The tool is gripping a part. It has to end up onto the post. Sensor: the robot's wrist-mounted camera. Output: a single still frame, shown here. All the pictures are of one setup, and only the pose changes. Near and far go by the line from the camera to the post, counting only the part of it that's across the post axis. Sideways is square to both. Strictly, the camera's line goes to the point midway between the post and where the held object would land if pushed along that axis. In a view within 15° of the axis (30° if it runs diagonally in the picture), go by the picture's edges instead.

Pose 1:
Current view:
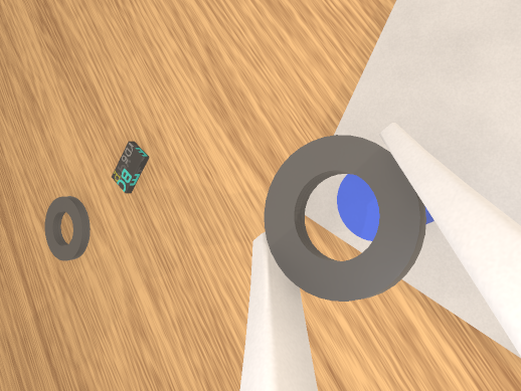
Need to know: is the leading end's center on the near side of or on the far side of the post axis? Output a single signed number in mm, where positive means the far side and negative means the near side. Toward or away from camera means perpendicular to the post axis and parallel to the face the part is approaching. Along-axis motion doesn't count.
4.6

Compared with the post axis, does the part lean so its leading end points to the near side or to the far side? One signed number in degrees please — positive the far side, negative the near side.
4

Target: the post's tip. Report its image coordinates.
(372, 202)

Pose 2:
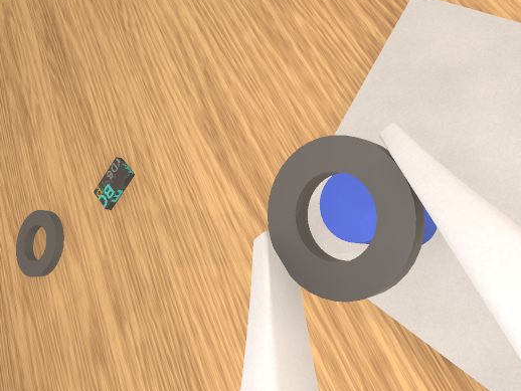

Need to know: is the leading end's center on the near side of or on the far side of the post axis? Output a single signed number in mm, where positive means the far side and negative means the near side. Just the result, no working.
-1.0

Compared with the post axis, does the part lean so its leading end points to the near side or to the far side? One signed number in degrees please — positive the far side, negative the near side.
-5

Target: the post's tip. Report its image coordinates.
(354, 203)

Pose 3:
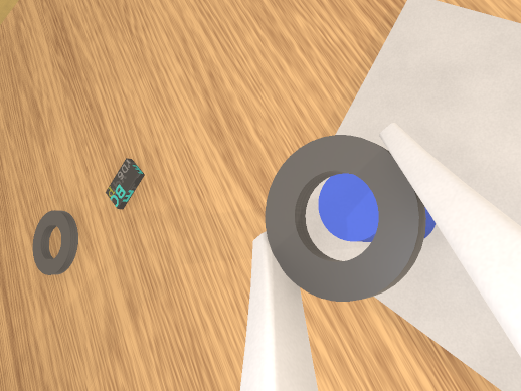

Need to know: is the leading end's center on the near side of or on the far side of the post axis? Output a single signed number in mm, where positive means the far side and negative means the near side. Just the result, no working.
-3.9

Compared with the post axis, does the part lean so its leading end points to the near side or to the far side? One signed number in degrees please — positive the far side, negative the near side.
0

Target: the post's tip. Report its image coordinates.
(351, 204)

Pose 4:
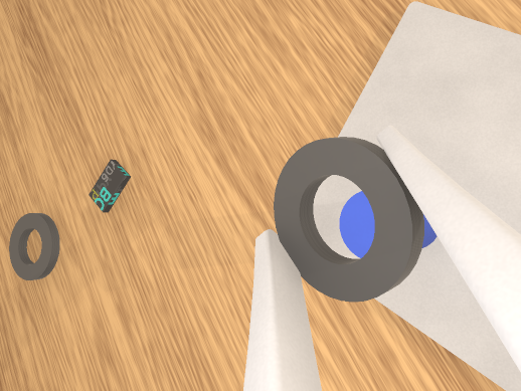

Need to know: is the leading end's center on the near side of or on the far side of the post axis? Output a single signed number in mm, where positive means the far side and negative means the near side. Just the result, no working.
2.0

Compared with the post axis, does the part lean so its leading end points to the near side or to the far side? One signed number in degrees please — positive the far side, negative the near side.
-17

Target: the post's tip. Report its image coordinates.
(374, 225)

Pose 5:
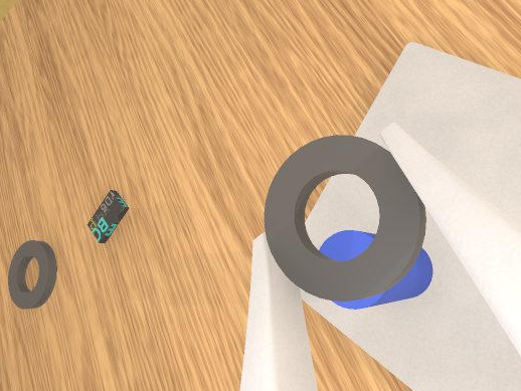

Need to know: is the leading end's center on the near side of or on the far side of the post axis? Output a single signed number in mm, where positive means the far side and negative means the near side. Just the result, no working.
-1.3

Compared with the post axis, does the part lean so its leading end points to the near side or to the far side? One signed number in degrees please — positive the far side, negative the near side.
-1

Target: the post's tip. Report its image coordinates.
(350, 268)

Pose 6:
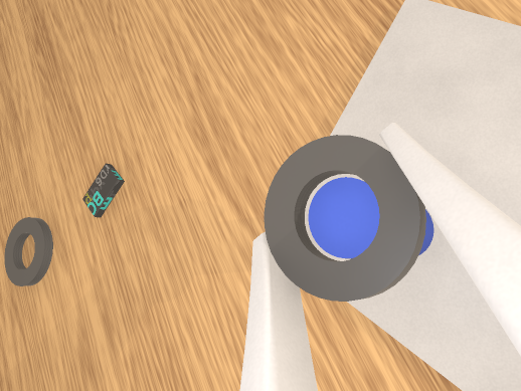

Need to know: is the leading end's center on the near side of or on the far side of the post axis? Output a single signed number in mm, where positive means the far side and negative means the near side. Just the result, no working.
0.0

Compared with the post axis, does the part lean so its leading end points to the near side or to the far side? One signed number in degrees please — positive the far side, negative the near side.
0

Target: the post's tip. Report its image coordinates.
(344, 217)

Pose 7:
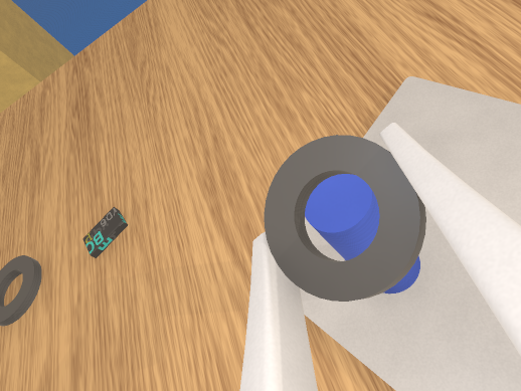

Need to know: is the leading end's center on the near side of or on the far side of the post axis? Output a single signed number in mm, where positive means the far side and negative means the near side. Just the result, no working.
-11.4

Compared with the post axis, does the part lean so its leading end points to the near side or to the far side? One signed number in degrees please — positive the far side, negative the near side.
16

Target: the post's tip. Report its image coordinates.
(336, 198)

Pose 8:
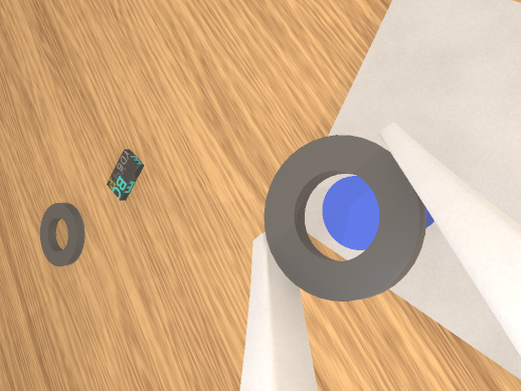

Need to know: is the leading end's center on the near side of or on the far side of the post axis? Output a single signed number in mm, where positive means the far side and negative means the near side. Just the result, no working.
-2.2

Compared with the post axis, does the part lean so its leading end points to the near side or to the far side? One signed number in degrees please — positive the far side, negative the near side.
3

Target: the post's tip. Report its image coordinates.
(355, 212)
